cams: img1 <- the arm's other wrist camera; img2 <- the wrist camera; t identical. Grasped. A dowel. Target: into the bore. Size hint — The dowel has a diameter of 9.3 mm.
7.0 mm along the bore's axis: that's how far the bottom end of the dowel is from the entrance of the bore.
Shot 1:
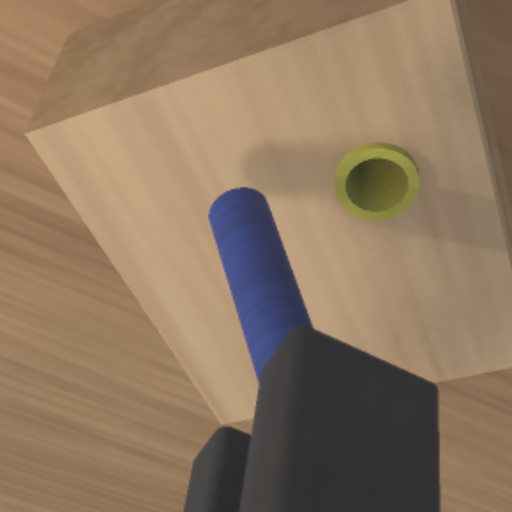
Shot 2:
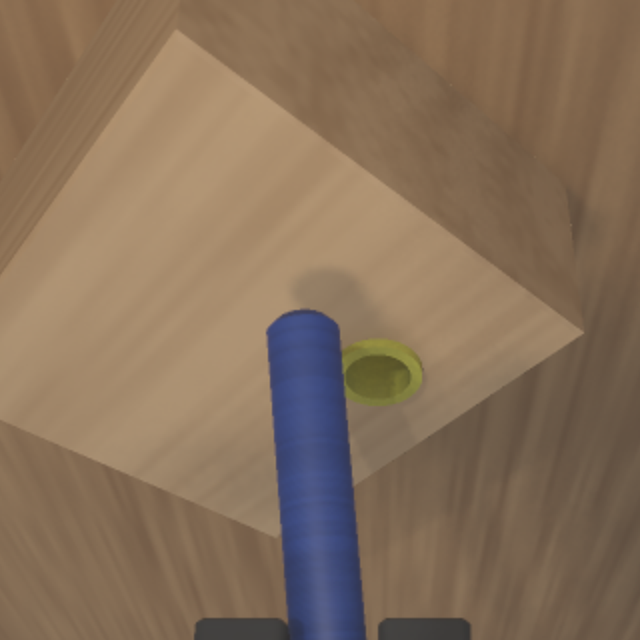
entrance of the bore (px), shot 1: (376, 185)
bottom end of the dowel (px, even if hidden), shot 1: (236, 206)
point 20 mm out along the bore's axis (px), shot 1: (375, 270)
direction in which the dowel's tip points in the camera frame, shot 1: [-0.25, -0.81, 0.53]
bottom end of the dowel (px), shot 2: (302, 321)
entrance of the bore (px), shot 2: (377, 377)
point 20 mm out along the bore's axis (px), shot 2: (377, 489)
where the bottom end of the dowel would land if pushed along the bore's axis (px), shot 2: (304, 281)
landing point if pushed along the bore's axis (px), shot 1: (241, 179)

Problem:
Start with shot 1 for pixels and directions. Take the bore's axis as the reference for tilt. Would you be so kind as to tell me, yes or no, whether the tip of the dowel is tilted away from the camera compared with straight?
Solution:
No

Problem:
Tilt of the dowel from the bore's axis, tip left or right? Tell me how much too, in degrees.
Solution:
19° left

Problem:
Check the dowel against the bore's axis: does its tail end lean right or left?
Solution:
right

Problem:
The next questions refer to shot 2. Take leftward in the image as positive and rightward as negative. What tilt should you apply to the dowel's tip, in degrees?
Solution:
-6°

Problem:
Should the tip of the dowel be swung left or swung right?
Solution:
It should be swung right.
